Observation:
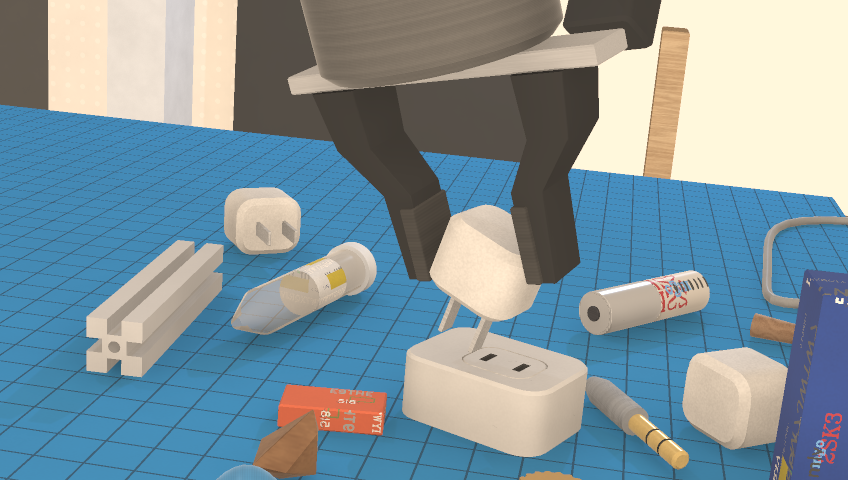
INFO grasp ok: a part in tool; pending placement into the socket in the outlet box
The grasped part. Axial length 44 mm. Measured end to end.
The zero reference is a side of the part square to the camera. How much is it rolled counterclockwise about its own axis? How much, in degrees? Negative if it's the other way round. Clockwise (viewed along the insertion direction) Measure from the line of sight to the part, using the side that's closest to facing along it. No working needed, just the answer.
-23
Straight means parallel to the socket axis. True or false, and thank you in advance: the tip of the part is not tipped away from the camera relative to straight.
False
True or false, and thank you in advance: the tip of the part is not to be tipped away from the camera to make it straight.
True
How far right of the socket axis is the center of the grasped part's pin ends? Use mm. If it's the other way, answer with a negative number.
-15.7
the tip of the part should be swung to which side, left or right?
right
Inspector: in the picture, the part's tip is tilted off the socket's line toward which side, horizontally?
Left
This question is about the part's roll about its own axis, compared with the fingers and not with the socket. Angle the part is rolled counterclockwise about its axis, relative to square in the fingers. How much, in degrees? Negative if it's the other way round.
+2
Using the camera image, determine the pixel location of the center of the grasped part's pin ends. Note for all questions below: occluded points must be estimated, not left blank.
x=459, y=339
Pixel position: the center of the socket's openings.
x=504, y=362
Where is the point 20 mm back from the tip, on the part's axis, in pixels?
x=479, y=290
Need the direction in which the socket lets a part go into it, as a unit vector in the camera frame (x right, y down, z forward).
[-0.08, 0.96, 0.27]
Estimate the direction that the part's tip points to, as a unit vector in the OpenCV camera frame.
[-0.32, 0.83, 0.46]
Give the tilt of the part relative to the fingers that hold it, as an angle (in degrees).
33
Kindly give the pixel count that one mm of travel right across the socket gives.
3.0
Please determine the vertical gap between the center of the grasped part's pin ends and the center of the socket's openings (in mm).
6.7
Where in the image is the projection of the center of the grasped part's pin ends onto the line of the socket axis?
x=506, y=343
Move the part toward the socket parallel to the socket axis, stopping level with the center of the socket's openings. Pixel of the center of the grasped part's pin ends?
x=457, y=358
